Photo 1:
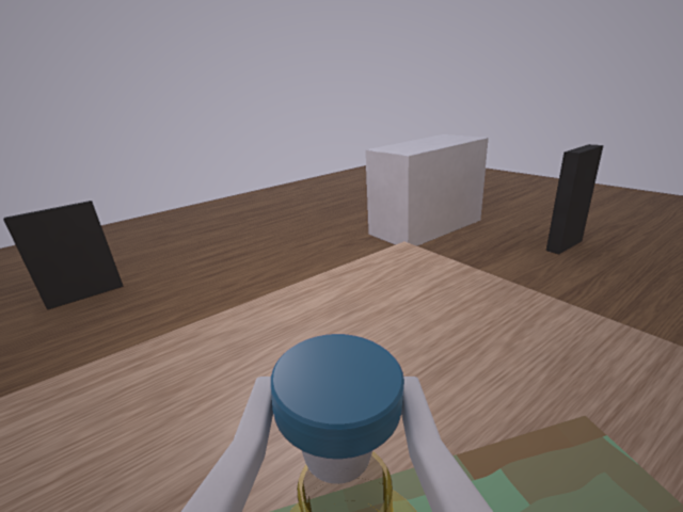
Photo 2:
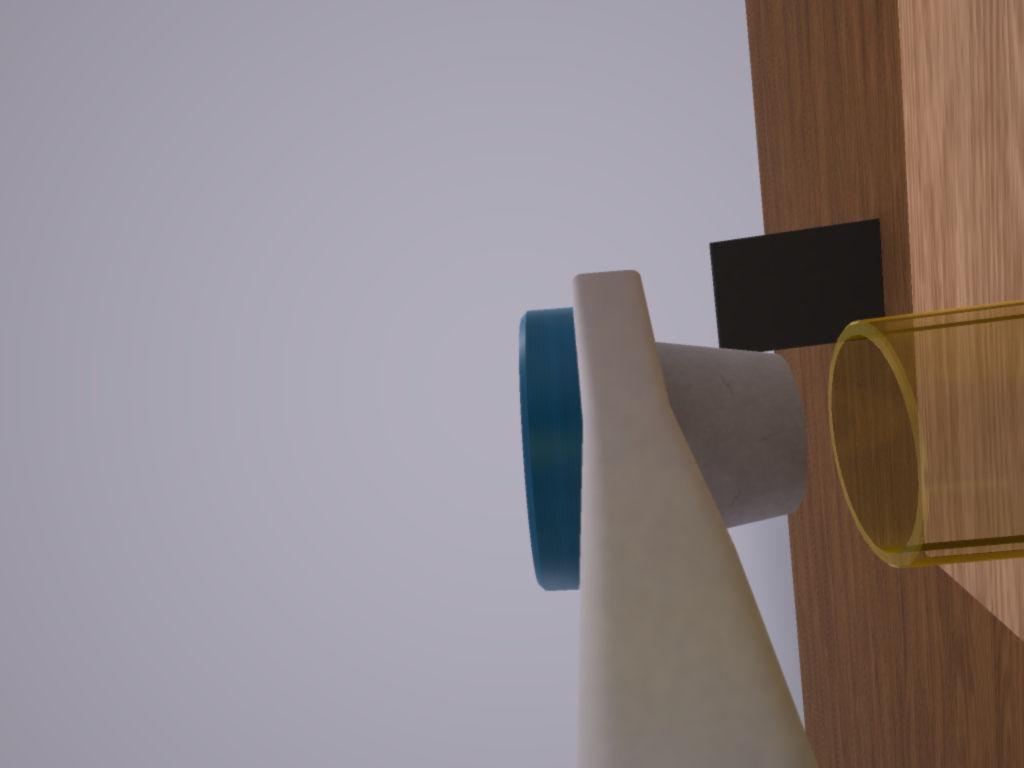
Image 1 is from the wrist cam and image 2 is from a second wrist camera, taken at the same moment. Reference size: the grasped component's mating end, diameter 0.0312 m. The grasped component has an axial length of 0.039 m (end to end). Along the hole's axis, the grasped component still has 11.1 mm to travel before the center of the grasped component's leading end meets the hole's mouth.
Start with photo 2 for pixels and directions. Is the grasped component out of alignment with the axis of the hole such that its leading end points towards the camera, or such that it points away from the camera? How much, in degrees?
3° away
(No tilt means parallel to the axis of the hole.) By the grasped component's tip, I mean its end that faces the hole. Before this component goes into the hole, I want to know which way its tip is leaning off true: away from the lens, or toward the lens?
Away from the lens
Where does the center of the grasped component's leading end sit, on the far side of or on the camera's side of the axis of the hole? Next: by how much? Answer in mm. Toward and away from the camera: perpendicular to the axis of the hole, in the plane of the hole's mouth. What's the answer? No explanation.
4.4 mm to the far side
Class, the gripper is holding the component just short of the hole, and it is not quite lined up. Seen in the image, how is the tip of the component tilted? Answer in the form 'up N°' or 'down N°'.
down 3°
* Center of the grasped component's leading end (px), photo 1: (337, 452)
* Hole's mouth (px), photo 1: (344, 483)
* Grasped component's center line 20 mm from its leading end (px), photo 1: (337, 413)
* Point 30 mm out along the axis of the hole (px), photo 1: (338, 426)
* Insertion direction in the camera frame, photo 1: [0.07, 0.90, 0.43]
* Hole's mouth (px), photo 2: (868, 442)
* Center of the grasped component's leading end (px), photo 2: (779, 432)
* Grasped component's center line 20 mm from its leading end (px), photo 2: (649, 441)
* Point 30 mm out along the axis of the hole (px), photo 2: (660, 464)
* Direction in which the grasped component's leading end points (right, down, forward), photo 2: [0.99, -0.07, -0.08]
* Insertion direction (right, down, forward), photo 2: [0.98, -0.12, -0.13]
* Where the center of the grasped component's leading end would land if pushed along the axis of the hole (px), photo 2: (855, 424)
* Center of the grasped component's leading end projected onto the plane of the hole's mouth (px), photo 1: (339, 471)
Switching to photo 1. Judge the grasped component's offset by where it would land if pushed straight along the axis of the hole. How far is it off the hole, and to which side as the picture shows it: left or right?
1.4 mm to the left
